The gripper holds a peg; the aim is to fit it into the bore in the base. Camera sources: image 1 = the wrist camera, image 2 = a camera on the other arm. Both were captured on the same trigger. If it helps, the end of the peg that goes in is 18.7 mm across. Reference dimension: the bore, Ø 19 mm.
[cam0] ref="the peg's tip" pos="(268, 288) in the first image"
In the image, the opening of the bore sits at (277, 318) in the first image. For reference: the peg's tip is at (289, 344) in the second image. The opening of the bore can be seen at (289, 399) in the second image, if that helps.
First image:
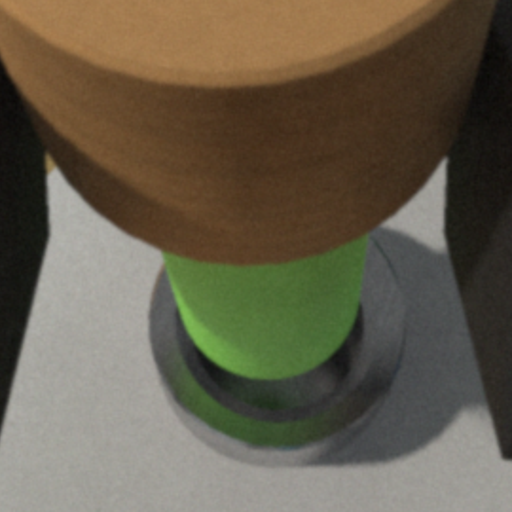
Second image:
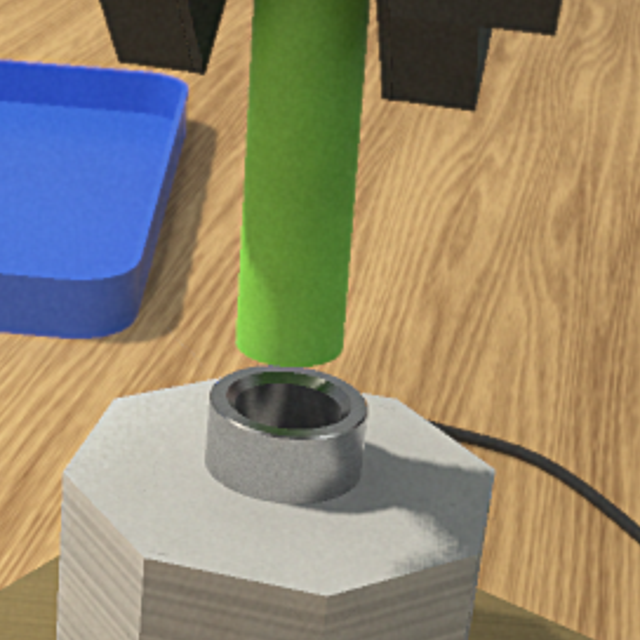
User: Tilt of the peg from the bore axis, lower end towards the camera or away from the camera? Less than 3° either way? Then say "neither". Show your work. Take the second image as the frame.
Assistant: Lower end at (289, 344)
50 mm back along its center line: (307, 65)
If it were straight, that would be at (317, 66)
The difference has a component of 0.4 px away from the camera
At about 1.66 px/mm, that's 0.4 / 1.66 = 0.2 mm
Its upper end leans asin(0.2 / 50) = 0° that way
So: neither
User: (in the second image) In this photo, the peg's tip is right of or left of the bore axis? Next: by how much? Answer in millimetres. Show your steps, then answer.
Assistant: Lower end at (289, 344), bore at (289, 399)
Gap along the axis ≈ 10.2 mm
Pushed straight in, it lands at (284, 396)
Its miss has a component of 5.1 px left
Scale that way ≈ 5.68 px/mm
Offset = 5.1 / 5.68 = 0.9 mm
So: 0.9 mm left
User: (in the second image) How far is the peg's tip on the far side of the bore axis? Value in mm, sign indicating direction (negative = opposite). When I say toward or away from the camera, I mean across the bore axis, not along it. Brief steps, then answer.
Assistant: The second image: lower end at (289, 344), bore at (289, 399)
The first image: lower end at (268, 288), bore at (277, 318)
Let g be the gap along the axis, d the offset away from the second image's camera, and s the offset to the right in the second image
s ≈ -0.9 mm
In the second image it looks 9.6 mm out along the axis: 0.89 g + 0.45 d = 9.6
In the first image it looks 3.0 mm out along the axis: 0.22 g + 0.94 d + 0.25 s = 3.0
Solving: g = 10.3 mm, d = 1.0 mm
So: 1.0
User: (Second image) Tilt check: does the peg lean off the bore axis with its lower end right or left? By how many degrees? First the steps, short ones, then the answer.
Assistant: Lower end at (289, 344)
50 mm back along its center line: (307, 65)
If it were straight, that would be at (317, 66)
The difference has a component of 9.7 px left
At about 6.18 px/mm, that's 9.7 / 6.18 = 1.6 mm
Its upper end leans asin(1.6 / 50) = 2° that way, so its lower end points right
So: 2° right
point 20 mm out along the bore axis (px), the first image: (281, 273)
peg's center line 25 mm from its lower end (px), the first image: (262, 221)
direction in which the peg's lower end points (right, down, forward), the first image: [0.04, 0.37, 0.93]
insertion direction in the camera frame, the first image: [0.01, 0.37, 0.93]
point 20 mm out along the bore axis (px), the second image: (299, 295)
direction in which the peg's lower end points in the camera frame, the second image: [-0.02, 0.92, 0.40]
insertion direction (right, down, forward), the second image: [-0.05, 0.91, 0.41]
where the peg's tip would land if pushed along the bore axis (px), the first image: (267, 310)
